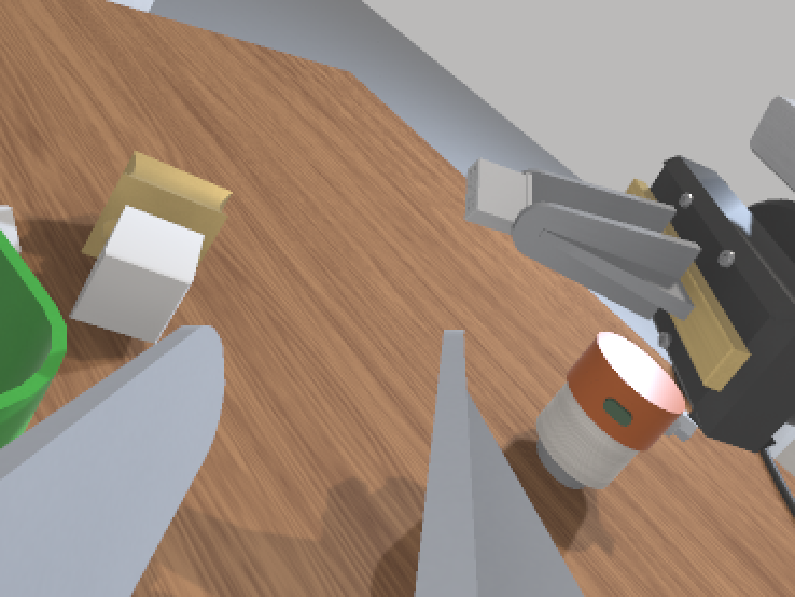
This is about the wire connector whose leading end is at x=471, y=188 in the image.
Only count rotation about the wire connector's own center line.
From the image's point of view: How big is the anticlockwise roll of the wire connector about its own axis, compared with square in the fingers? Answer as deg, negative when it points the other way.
-28
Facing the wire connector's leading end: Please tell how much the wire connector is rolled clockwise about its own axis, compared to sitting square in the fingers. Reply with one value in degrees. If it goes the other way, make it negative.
+28
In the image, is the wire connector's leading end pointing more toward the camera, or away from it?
toward
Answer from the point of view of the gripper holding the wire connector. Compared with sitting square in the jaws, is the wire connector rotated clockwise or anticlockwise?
anticlockwise
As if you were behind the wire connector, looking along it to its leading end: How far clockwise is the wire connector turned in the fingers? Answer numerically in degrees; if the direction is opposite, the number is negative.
-28
